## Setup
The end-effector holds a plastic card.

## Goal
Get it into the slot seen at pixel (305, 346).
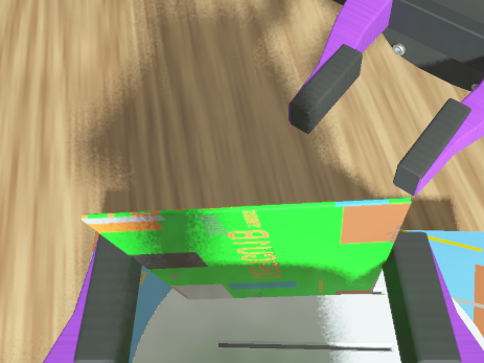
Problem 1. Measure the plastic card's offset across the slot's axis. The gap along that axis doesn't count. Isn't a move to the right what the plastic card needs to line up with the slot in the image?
Yes

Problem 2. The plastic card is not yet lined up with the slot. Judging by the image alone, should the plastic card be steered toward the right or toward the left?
Toward the right

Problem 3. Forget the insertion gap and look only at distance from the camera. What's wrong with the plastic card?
Too far from the camera.

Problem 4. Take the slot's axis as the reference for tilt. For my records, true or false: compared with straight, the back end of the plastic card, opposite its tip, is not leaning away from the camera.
True

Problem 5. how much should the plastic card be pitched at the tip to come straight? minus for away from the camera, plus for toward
+20.1°

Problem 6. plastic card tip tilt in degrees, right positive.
4.5

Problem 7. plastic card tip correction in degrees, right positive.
-4.5
